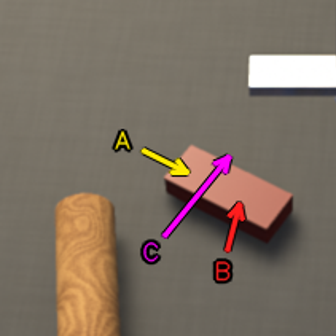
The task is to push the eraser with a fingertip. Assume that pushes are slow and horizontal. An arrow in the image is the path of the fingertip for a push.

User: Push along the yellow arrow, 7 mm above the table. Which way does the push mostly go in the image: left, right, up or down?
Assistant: right

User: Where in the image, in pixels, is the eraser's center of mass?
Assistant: (228, 193)

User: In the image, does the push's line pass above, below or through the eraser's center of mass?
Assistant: Through it

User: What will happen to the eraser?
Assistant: It slides along with almost no turn.
